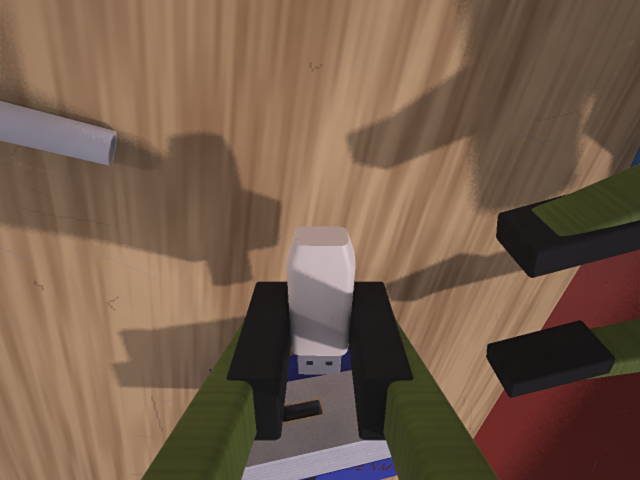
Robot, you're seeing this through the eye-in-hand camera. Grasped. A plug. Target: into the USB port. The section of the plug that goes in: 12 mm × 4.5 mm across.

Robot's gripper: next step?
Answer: Swing the plug's tail end 6 degrees away from the viewer, pivoting on its tip. Twist it 14 degrees anticlockwise, as seen from its tail end. Move the plug 5.0 mm to the left and 1.3 mm toward the viewer. Then slide it straight in.
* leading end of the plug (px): (319, 367)
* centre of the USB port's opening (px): (301, 410)
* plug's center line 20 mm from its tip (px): (319, 322)
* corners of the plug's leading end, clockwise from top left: (298, 360), (339, 361), (340, 375), (298, 374)
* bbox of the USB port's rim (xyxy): [280, 399, 323, 422]
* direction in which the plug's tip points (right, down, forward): [-0.01, 0.79, 0.61]
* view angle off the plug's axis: 33 degrees
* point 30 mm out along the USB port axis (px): (302, 342)
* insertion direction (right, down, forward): [-0.03, 0.85, 0.52]
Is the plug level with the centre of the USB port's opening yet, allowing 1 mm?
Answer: no
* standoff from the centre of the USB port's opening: 18.5 mm
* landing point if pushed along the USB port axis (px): (317, 407)
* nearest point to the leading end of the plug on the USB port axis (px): (301, 371)
